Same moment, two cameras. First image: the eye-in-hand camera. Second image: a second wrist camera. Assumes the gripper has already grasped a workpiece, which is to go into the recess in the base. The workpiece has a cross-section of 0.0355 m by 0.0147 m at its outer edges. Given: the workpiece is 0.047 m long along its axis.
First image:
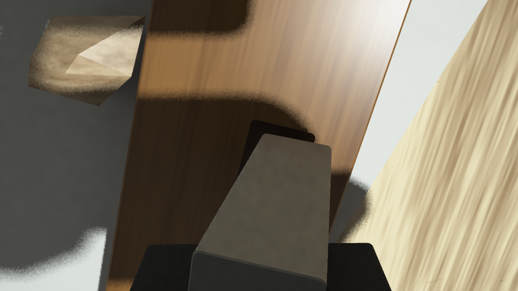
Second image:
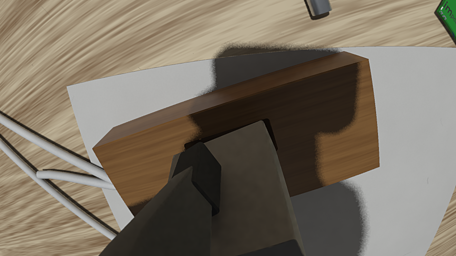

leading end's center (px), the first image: (282, 215)
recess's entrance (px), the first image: (264, 195)
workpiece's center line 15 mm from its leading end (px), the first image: (273, 250)
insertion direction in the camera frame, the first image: [0.01, -0.33, 0.94]
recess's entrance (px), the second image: (231, 147)
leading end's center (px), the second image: (224, 153)
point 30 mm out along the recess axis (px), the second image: (230, 192)
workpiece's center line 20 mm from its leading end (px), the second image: (225, 192)
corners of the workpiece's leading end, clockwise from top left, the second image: (172, 155), (262, 119), (276, 150), (191, 181)
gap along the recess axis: 10.6 mm
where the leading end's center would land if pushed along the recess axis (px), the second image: (224, 140)
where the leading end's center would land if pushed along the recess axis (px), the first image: (281, 194)
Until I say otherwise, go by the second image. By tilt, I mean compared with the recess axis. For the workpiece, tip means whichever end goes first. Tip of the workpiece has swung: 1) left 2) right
1
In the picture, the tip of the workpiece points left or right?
left
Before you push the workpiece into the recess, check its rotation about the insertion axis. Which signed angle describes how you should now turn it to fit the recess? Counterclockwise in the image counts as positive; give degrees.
-5.4°
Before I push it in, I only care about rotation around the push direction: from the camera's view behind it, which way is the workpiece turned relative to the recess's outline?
Counterclockwise
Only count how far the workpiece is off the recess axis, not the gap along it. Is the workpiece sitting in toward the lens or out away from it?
in
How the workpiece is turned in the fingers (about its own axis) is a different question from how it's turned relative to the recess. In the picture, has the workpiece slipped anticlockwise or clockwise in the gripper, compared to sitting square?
clockwise
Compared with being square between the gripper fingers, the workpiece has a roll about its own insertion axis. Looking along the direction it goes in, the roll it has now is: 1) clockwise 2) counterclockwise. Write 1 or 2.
1
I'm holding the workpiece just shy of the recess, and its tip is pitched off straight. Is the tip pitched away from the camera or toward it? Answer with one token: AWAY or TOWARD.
TOWARD
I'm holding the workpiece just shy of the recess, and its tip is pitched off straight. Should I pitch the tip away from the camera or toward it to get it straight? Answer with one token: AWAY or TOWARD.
AWAY
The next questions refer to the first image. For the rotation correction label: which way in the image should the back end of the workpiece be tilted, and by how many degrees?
Right, 8.8°
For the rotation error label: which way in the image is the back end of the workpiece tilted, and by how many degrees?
Left, 8.8°
